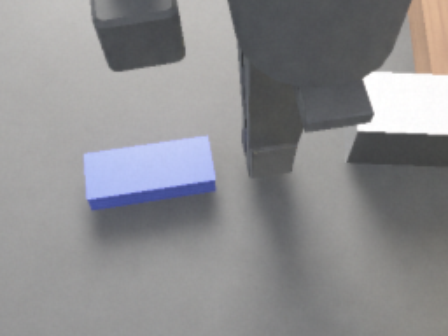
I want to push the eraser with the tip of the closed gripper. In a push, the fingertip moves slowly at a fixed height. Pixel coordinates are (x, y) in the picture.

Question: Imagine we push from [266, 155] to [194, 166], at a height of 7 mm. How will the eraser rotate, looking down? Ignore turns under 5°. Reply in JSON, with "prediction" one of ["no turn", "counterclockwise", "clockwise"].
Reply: {"prediction": "no turn"}
